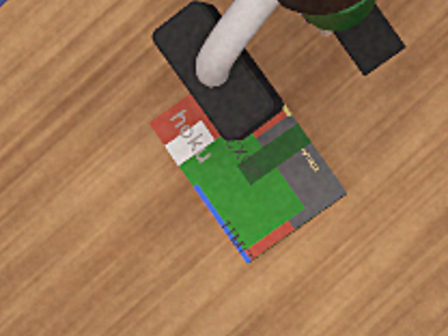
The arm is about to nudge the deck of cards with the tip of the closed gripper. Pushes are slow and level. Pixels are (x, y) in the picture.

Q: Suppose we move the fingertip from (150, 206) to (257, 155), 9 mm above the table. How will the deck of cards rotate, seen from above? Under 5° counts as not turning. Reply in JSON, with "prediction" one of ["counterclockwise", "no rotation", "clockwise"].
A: {"prediction": "no rotation"}
